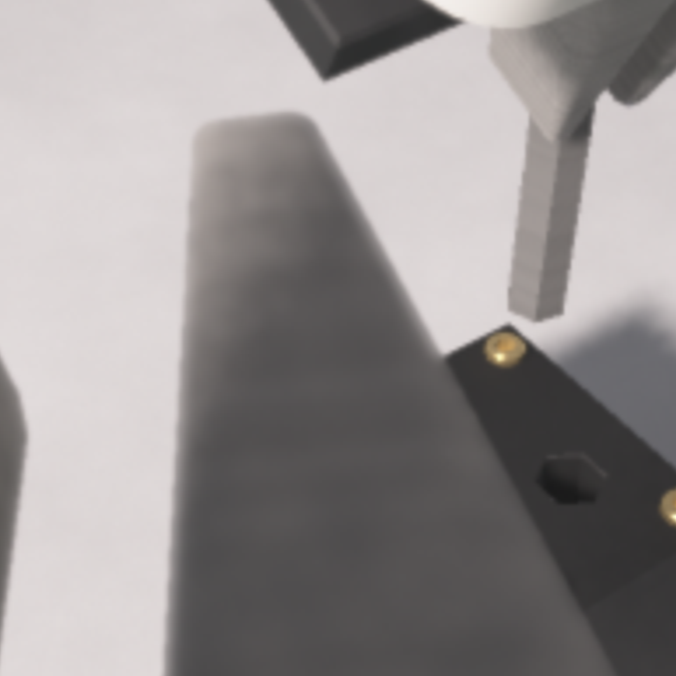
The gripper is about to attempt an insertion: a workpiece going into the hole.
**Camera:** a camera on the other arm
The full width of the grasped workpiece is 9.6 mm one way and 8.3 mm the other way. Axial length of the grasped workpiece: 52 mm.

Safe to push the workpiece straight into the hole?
No. Turn the workpiece 18 degrees clockwise, as seen from its rear end. Move the workpiece 9.2 mm right and 8.4 mm towards the camera. Then push it straight in.
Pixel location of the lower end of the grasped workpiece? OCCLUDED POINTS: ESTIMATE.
(535, 302)
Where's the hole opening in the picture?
(571, 478)
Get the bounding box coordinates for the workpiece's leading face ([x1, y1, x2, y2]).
[507, 282, 563, 322]
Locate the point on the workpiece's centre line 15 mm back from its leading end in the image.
(546, 223)
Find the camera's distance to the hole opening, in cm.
24.6 cm
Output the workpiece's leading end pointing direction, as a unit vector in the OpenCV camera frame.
[-0.02, 0.72, 0.69]
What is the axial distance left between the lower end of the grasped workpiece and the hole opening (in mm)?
28.5 mm
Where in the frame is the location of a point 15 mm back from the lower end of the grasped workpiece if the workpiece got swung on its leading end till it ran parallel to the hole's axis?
(545, 224)
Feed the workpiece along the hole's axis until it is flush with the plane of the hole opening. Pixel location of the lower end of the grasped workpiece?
(519, 431)
